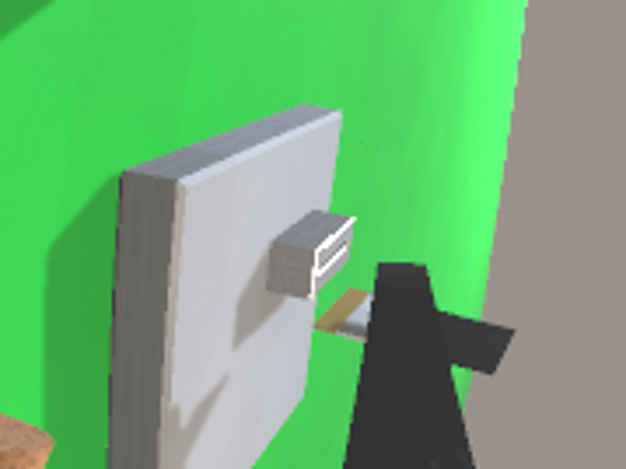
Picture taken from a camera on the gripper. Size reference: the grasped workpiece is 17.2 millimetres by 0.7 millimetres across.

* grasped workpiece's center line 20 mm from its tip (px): (445, 336)
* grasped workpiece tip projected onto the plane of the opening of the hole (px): (311, 302)
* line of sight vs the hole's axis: 78 deg
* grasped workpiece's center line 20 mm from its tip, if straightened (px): (448, 332)
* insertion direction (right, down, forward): [-0.97, -0.21, 0.13]

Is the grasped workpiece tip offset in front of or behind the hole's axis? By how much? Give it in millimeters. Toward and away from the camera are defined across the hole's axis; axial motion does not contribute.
Unclear from this view: somewhere between 20.0 mm in front and 7.0 mm in front. A closer look or another angle would help.

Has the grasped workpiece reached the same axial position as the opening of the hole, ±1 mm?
no
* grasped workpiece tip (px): (332, 306)

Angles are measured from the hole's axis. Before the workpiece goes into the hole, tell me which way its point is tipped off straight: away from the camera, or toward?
Away

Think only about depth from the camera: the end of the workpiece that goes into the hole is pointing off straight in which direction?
Away from the camera
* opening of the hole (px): (334, 256)

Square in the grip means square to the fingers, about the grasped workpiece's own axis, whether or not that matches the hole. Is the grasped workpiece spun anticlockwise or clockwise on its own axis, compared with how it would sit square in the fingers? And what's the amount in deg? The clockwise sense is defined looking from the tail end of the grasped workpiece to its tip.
14 deg clockwise
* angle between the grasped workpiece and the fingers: 71 deg

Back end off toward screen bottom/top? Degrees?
Toward screen bottom, 2°

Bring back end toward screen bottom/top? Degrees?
Toward screen top, 2°
